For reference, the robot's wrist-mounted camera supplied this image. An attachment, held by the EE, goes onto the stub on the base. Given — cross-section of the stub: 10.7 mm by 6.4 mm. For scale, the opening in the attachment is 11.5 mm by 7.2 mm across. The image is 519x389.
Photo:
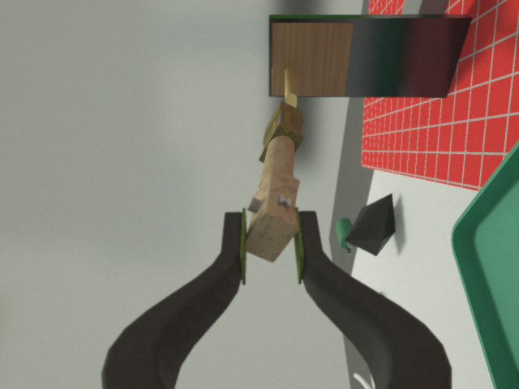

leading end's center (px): (284, 120)
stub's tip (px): (291, 102)
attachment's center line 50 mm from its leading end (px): (278, 170)
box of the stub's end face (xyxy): [285, 93, 296, 110]
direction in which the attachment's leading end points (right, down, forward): [0.10, -0.58, 0.81]
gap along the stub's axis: 27.8 mm
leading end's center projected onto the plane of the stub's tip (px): (284, 98)

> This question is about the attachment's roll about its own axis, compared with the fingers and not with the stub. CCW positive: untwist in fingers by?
+27°

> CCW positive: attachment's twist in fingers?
-27°

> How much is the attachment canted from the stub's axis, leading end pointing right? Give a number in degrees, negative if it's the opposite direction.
3

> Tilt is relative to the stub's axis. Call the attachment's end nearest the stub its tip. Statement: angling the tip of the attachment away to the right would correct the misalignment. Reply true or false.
false

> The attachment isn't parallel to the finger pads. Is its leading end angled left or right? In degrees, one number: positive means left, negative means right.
-6

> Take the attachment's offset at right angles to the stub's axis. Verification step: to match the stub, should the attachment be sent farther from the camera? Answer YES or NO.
YES

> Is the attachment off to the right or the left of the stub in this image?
The left

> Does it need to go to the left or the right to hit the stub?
right

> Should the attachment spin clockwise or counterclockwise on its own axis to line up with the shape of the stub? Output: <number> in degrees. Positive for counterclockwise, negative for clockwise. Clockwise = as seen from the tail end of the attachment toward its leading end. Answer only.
27

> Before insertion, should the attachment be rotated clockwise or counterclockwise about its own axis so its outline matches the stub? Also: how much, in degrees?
counterclockwise, 27 degrees

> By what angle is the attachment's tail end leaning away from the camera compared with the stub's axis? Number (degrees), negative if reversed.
-3

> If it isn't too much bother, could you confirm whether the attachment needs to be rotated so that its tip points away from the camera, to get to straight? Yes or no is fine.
No
